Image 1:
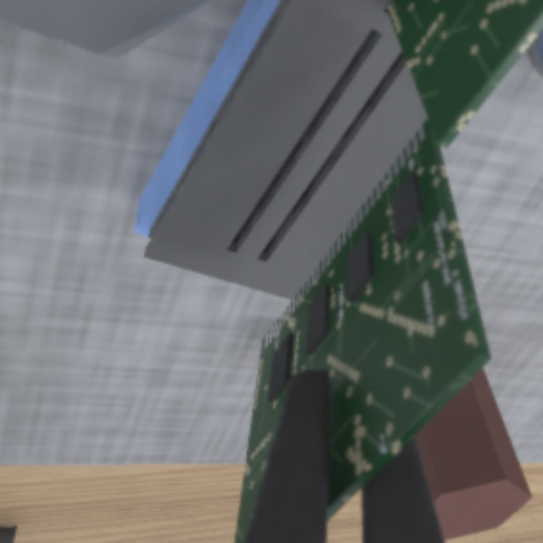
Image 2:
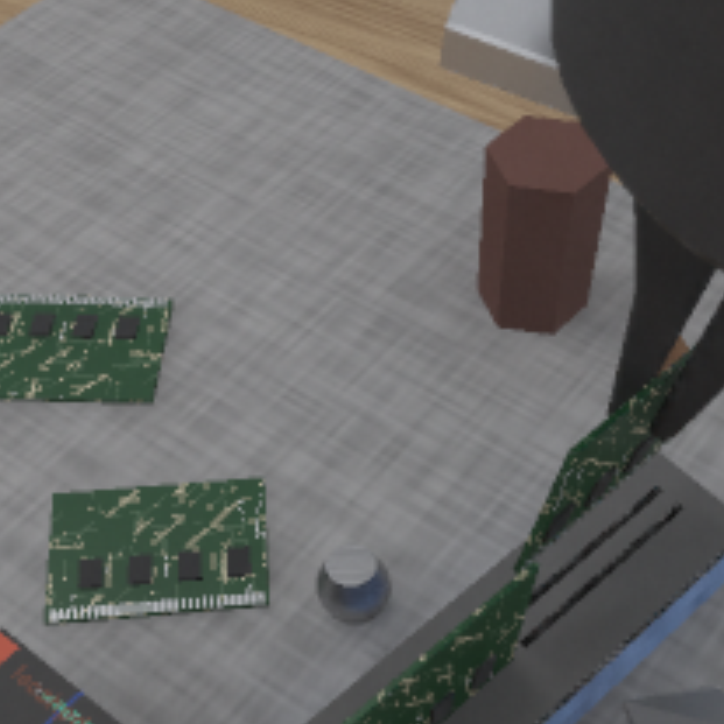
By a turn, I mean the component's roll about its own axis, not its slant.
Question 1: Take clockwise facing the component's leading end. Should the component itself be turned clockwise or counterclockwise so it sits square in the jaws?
clockwise

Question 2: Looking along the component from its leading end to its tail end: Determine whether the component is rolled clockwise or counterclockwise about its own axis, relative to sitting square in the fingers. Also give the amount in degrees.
29.7° counterclockwise

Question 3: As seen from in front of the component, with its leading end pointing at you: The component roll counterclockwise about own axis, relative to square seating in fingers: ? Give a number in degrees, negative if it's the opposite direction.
29.7

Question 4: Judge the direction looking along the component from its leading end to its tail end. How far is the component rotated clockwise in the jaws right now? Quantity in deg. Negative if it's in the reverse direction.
-29.7
